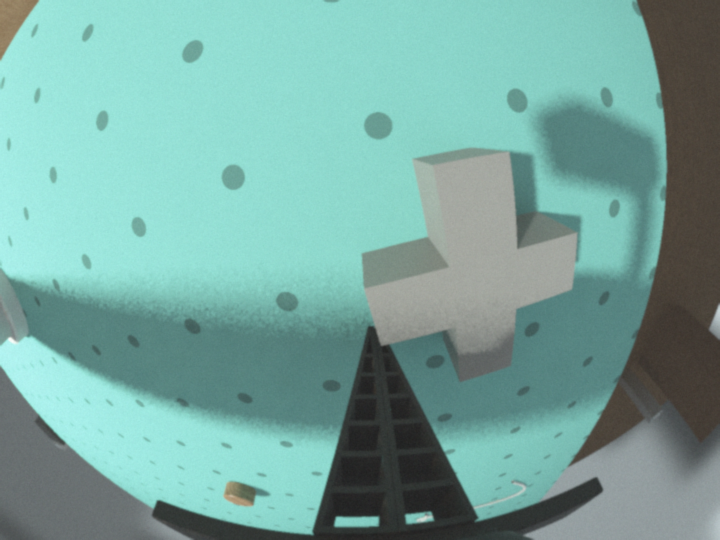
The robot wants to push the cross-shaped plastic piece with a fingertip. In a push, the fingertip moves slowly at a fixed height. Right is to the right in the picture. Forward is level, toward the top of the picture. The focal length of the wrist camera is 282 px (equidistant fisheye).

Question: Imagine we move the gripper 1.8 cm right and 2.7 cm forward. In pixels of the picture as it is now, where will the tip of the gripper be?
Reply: (417, 284)

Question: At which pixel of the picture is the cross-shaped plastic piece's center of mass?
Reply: (471, 271)

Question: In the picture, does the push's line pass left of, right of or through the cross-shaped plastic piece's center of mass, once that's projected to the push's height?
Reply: Left of it

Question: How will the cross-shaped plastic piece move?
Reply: It slides, and turns clockwise by about 20° (seen from above).
